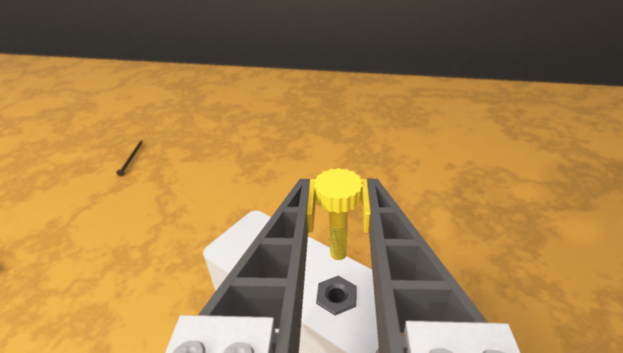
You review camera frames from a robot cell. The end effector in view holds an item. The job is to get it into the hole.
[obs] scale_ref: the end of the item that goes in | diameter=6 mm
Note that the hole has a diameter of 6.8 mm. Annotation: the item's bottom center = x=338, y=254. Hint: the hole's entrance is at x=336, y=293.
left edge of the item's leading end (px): x=329, y=254
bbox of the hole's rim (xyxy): [328, 285, 345, 300]
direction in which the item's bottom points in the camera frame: [0.05, 0.80, 0.60]
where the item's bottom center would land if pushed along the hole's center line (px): x=338, y=300
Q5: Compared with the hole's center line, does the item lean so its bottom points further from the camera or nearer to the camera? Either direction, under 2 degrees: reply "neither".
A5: neither
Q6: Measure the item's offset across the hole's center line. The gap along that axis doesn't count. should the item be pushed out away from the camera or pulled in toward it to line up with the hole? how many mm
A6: pushed out away from the camera, 3.6 mm
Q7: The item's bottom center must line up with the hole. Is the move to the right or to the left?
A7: left
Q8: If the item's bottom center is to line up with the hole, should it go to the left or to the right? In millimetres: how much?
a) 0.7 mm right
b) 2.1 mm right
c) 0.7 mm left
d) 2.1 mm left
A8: c
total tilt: 0 degrees
